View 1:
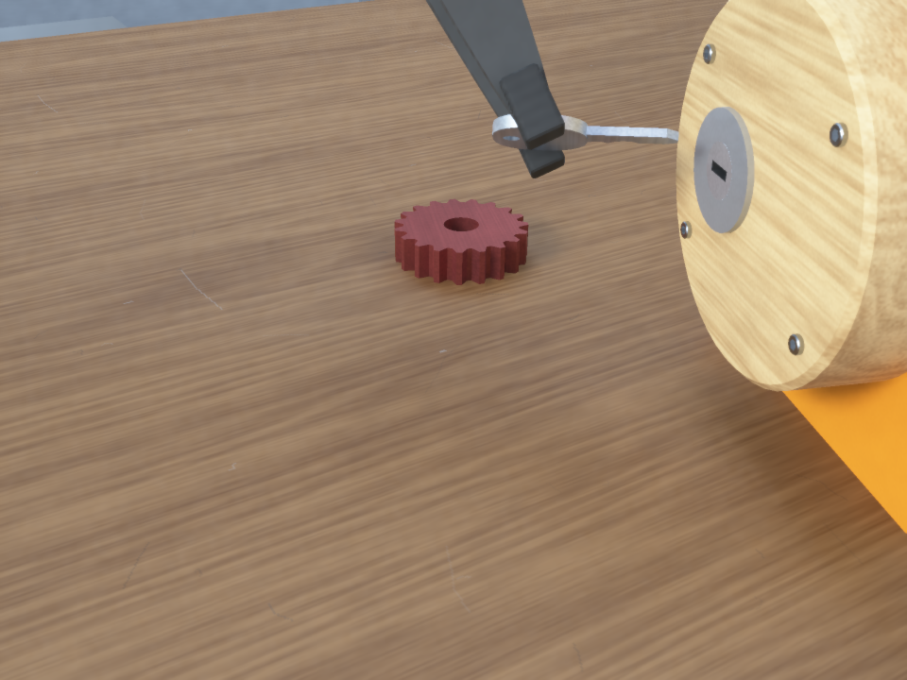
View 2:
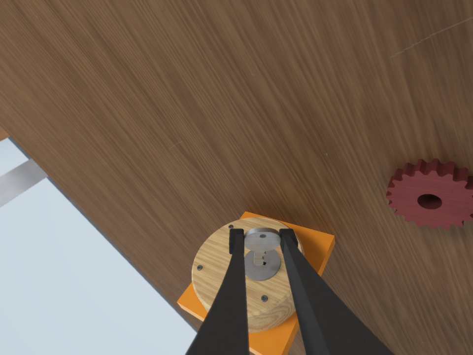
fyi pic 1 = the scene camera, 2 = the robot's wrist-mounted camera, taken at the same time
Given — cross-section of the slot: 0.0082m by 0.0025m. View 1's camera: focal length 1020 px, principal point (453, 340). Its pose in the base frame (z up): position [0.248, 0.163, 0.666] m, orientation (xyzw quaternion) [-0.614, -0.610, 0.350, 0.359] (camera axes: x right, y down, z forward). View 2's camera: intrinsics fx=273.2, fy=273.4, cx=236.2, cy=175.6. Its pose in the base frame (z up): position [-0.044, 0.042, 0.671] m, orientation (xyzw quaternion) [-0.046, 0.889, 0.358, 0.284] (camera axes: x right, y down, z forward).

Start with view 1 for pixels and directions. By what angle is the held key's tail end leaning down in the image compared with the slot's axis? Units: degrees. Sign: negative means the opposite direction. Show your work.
Tip at (678, 137)
30 mm back along its center line: (550, 133)
If it were straight, that would be at (555, 144)
The difference has a component of 12.3 px up in the image
At about 4.33 px/mm, that's 12.3 / 4.33 = 2.8 mm
Its tail end leans asin(2.8 / 30) = 5° that way, so its tip points down in the image
=> -5
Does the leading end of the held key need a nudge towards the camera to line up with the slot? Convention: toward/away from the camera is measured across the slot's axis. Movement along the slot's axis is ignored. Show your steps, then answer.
View 1: tip at (678, 137), slot at (719, 170)
View 2: tip at (259, 264), slot at (261, 262)
Let g be the gap along the axis, d the offset away from view 1's camera, and s the offset downward in view 1
s ≈ -8.3 mm
In view 1 it looks 9.2 mm out along the axis: 0.91 g + 0.42 d + 0.01 s = 9.2
In view 2 it looks -1.9 mm across the axis (right is positive): 0.9 d + 0.44 s = -1.9
Solving: g = 9.3 mm, d = 1.9 mm
=> yes
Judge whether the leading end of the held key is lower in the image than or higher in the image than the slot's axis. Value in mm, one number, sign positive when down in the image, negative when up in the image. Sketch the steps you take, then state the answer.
Tip at (678, 137), slot at (719, 170)
Gap along the axis ≈ 9.3 mm
Pushed straight in, it lands at (715, 135)
Its miss has a component of 35.7 px up in the image
Scale that way ≈ 4.28 px/mm
Offset = 35.7 / 4.28 = 8.3 mm
=> -8.3
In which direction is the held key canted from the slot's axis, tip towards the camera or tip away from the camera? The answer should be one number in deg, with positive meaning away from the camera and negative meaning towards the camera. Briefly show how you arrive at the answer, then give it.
If it were straight, the held key would be seen about 67° from end-on
It's seen about 85° from end-on
Its tail end leans 85 - 67 = 18° away from the camera, so its tip points towards the camera
=> -18
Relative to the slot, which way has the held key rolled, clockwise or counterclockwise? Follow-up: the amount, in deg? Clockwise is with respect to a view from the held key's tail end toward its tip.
counterclockwise, 33°
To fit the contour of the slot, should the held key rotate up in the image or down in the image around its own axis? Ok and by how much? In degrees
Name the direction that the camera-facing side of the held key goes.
down, 33°
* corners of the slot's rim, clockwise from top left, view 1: (712, 159), (727, 171), (725, 182), (711, 169)
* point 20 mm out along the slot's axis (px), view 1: (638, 175)
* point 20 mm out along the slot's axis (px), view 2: (255, 245)
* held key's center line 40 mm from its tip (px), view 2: (262, 233)
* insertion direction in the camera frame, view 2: [0.27, 0.78, 0.57]
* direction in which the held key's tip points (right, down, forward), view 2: [0.00, 0.70, 0.71]
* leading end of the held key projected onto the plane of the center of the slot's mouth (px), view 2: (261, 272)
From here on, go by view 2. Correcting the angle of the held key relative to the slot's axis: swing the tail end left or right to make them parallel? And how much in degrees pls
left, 13°
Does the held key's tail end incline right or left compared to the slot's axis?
right
